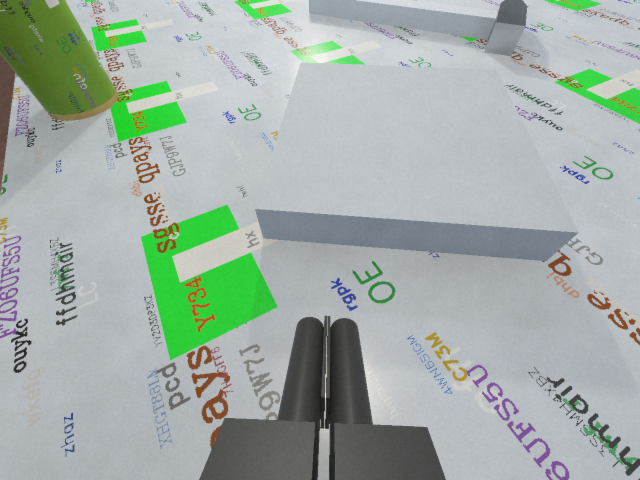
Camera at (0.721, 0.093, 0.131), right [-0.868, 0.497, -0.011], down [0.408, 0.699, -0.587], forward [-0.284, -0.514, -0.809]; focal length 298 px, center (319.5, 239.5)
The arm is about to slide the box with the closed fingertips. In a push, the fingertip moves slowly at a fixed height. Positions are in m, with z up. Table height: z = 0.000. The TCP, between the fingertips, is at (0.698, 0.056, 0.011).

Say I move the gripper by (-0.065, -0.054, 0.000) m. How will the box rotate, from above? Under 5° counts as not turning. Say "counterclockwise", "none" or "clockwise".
none

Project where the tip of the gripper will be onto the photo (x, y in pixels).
(378, 190)

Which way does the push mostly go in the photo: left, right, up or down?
up
